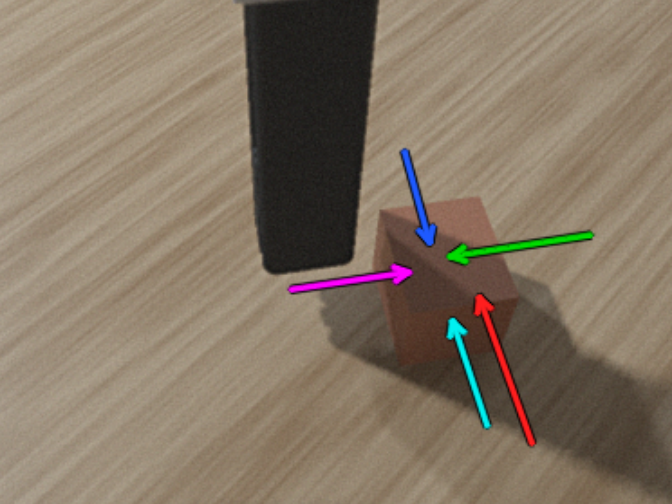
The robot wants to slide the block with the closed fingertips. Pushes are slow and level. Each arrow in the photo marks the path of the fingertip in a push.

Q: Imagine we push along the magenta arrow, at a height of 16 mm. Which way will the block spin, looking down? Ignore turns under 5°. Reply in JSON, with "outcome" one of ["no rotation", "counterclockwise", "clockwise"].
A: {"outcome": "no rotation"}

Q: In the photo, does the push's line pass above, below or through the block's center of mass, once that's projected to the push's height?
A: Through it

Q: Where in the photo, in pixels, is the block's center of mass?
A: [439, 280]

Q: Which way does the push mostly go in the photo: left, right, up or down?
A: right

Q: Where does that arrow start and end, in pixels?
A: From [291, 289] to [408, 272]
